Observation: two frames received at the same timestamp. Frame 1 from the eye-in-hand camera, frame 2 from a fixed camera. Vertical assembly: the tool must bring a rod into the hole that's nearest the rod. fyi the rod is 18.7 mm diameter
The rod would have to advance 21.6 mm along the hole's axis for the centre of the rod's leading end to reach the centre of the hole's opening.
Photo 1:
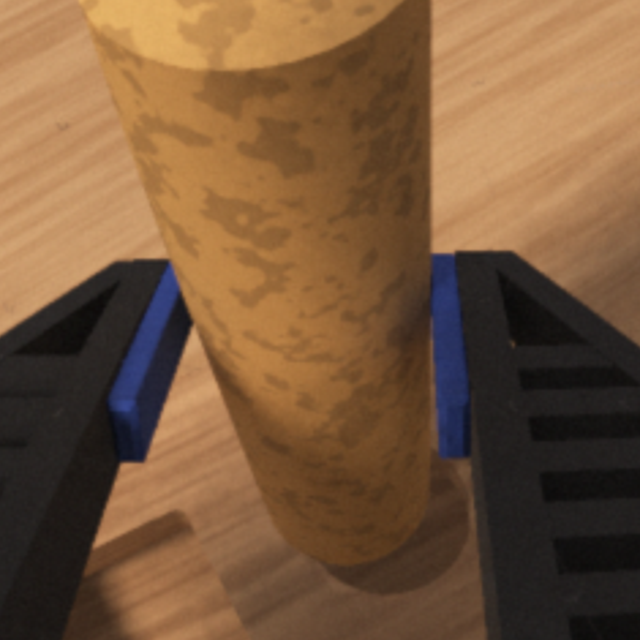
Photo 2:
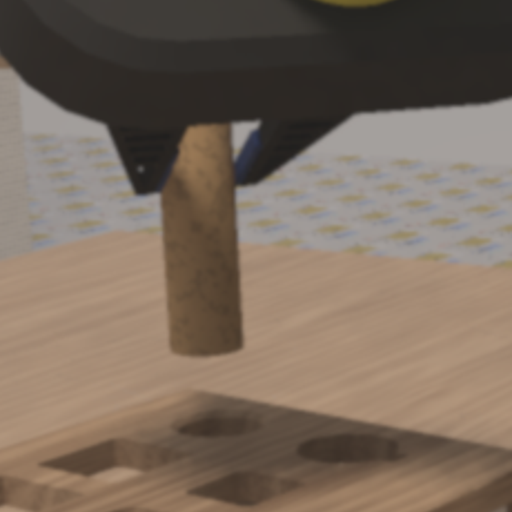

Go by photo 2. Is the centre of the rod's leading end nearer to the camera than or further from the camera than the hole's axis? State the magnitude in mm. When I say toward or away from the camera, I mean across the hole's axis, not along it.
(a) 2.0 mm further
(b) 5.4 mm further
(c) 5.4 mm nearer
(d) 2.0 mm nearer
c

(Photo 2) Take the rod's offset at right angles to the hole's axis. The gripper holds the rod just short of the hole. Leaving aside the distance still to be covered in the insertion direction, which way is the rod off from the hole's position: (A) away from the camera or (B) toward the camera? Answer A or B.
B

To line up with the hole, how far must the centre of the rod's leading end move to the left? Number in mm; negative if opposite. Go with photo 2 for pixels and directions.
-2.4

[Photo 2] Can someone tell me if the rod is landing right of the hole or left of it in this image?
It's landing left of it.
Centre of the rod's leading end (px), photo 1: [346, 485]
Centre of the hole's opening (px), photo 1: [386, 509]
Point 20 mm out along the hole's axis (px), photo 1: [381, 453]
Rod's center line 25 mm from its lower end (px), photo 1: [328, 392]
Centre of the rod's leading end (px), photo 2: [207, 348]
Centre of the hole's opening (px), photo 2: [220, 422]
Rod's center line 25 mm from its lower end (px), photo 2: [201, 251]
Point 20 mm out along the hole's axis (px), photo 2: [216, 348]
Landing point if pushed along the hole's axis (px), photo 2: [211, 429]
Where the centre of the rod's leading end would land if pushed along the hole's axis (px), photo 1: [357, 542]

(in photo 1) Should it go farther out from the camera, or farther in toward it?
Farther out from the camera, 3.9 mm.

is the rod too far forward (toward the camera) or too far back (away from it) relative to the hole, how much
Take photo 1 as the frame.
too far forward, 3.9 mm
